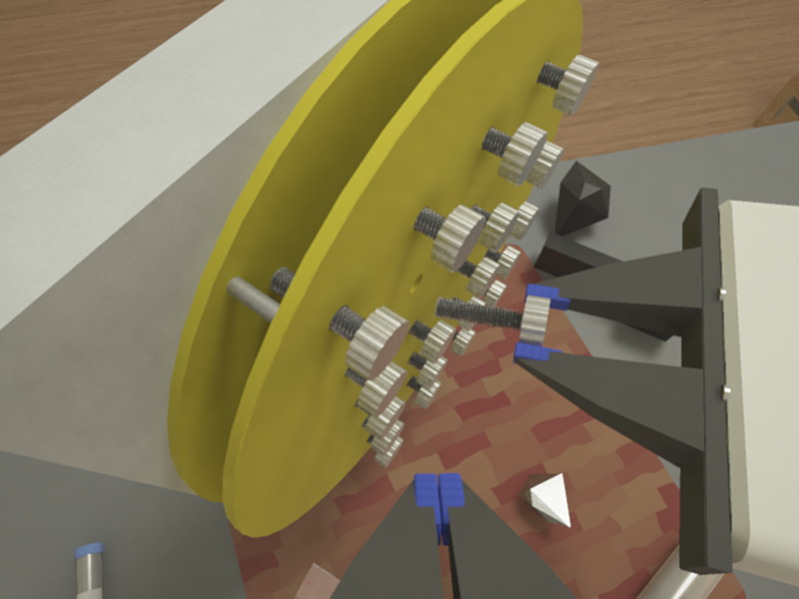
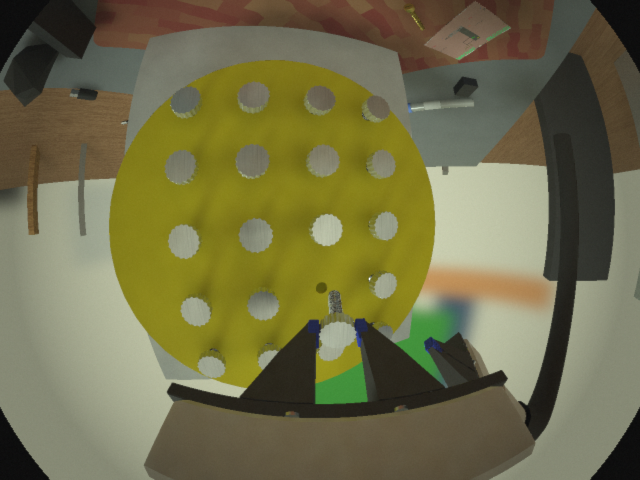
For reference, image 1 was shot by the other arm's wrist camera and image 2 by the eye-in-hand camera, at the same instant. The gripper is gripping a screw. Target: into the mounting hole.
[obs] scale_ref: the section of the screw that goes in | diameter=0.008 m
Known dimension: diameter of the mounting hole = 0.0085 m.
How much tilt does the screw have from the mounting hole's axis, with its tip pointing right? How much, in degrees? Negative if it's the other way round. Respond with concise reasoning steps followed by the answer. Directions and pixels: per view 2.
Tip at [334, 294]
30 mm back along its center line: [336, 324]
If it were straight, that would be at [354, 313]
The difference has a component of 15.7 px left
At about 1.73 px/mm, that's 15.7 / 1.73 = 9.1 mm
Its tail end leans asin(9.1 / 30) = 18° that way, so its tip points right
Final answer: 18

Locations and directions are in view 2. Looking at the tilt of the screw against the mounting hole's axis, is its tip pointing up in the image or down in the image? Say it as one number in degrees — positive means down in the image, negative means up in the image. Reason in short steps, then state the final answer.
Tip at [334, 294]
30 mm back along its center line: [336, 324]
If it were straight, that would be at [354, 313]
The difference has a component of 9.5 px down in the image
At about 1.62 px/mm, that's 9.5 / 1.62 = 5.9 mm
Its tail end leans asin(5.9 / 30) = 11° that way, so its tip points up in the image
Final answer: -11

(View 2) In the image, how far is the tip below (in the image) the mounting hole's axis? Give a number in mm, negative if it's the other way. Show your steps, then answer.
Tip at [334, 294], mounting hole at [321, 287]
Gap along the axis ≈ 12.4 mm
Pushed straight in, it lands at [327, 288]
Its miss has a component of 1.7 px down in the image
Scale that way ≈ 1.34 px/mm
Offset = 1.7 / 1.34 = 1.3 mm
Final answer: 1.3

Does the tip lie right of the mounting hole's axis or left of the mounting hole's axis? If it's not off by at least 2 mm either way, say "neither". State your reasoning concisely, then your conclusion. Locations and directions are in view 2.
Tip at [334, 294], mounting hole at [321, 287]
Gap along the axis ≈ 12.4 mm
Pushed straight in, it lands at [327, 288]
Its miss has a component of 6.4 px right
Scale that way ≈ 1.36 px/mm
Offset = 6.4 / 1.36 = 4.7 mm
Final answer: Right
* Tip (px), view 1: [437, 306]
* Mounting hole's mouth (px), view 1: [416, 283]
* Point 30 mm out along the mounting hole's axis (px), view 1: [483, 323]
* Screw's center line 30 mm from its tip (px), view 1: [518, 320]
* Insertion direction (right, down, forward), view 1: [-0.82, -0.51, 0.26]
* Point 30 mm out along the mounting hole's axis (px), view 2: [337, 304]
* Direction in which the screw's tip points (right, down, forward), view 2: [0.01, -0.31, 0.95]
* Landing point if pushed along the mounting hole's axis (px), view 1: [410, 290]

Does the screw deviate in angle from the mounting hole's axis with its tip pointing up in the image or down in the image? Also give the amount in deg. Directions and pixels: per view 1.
Down, 21°
